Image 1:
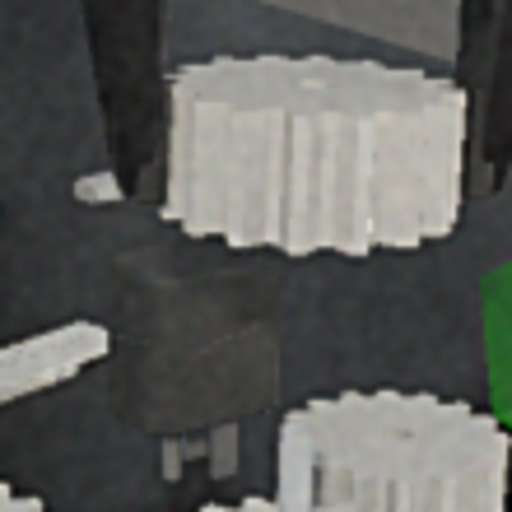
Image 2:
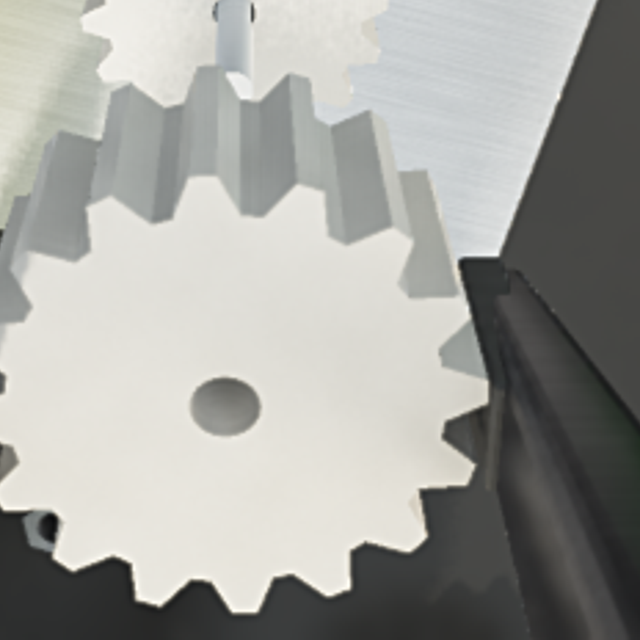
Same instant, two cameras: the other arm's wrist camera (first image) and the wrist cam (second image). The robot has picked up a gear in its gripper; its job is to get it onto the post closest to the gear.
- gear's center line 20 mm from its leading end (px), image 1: (311, 96)
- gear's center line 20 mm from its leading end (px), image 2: (225, 391)
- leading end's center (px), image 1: (306, 208)
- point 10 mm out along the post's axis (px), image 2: (232, 125)
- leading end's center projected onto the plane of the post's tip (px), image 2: (230, 90)
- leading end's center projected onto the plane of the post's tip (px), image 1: (296, 429)
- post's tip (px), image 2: (233, 90)
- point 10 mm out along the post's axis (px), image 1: (300, 378)
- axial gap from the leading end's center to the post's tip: 41.9 mm
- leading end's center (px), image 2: (227, 266)
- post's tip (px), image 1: (298, 428)
